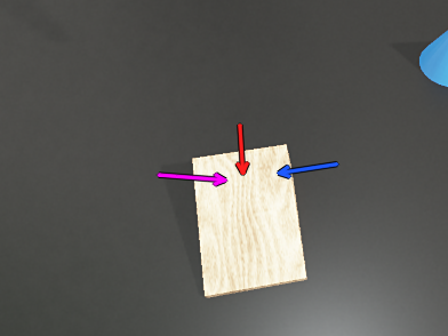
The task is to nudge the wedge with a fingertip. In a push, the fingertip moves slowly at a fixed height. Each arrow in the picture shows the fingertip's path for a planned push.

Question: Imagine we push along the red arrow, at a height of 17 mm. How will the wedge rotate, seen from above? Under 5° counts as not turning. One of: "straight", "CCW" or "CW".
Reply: straight

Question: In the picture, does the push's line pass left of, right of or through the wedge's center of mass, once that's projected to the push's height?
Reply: Through it

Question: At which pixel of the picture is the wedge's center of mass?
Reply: (248, 206)

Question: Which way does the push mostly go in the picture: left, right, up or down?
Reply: down

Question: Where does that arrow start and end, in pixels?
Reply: From (239, 125) to (243, 172)
